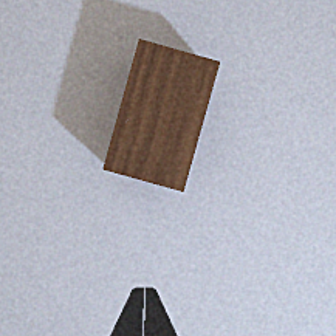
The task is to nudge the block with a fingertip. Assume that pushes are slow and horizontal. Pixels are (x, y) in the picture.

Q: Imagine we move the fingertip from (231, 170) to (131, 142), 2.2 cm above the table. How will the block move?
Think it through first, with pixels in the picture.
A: In the picture, it goes mostly left.
The center of mass is at (160, 117).
The push's line passes below the center of mass.
Pushing left, below the center of mass, turns it clockwise.
Answer: It slides, and turns clockwise by about 40° (seen from above).
